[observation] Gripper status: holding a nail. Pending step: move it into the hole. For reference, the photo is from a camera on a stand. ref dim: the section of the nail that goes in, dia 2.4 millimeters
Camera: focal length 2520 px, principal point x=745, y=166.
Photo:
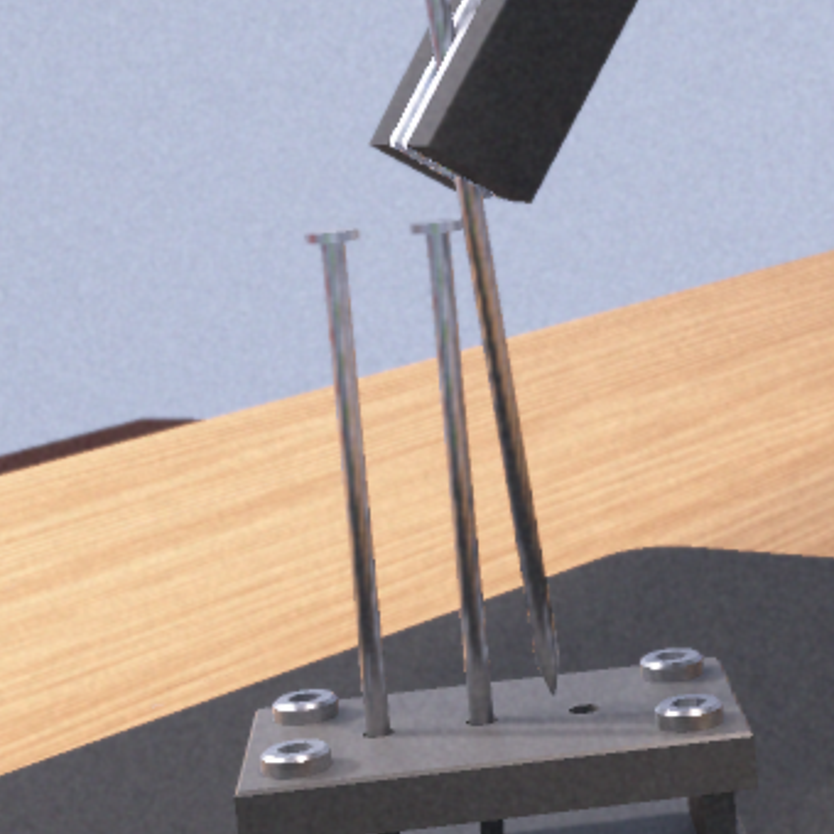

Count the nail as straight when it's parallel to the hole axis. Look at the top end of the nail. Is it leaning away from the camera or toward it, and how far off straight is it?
Toward the camera, 3 degrees

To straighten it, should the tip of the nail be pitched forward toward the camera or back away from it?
The tip should be pitched forward toward the camera.

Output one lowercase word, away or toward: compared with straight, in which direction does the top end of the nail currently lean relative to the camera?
toward

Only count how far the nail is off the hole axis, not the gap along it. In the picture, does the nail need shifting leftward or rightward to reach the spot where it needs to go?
It needs shifting rightward.

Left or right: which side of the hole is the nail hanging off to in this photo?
left

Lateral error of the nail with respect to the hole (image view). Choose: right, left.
Left

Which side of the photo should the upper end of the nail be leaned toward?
The right.
